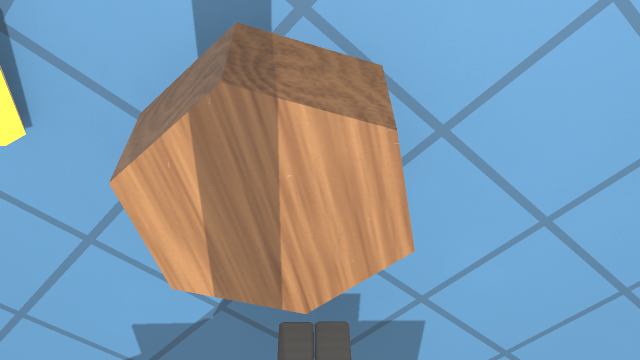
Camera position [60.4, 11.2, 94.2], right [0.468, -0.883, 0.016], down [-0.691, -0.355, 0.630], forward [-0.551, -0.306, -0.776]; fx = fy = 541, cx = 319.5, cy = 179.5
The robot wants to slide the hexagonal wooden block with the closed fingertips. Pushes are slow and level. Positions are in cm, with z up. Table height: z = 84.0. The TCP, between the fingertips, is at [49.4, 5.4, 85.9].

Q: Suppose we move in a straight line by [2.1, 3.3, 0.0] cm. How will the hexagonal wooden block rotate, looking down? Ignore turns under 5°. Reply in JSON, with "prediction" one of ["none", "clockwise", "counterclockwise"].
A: {"prediction": "clockwise"}

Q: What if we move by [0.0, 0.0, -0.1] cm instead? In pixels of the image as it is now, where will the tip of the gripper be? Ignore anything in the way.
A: [314, 344]

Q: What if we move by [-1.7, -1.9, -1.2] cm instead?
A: [342, 359]

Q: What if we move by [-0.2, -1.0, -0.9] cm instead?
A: [341, 333]
